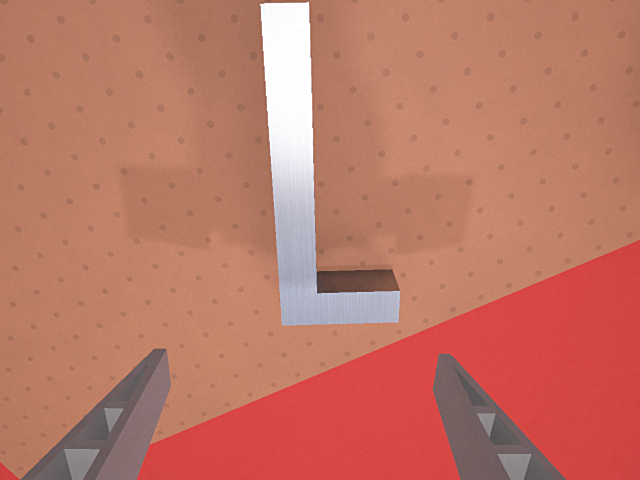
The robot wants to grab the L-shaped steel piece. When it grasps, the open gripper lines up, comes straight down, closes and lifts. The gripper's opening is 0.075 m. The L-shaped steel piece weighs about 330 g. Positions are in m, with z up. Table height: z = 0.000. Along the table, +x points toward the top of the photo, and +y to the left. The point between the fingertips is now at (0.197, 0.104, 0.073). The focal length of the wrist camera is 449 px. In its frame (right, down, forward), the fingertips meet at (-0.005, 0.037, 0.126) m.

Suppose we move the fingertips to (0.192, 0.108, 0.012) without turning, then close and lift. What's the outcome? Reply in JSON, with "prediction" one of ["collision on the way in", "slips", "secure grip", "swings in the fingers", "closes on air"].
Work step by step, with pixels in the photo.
Open fingertips: (202, 278) and (385, 282)
Their height above the table: 0.012 m
Way in: a finger hits the L-shaped steel piece at (394, 304).
Answer: {"prediction": "collision on the way in"}
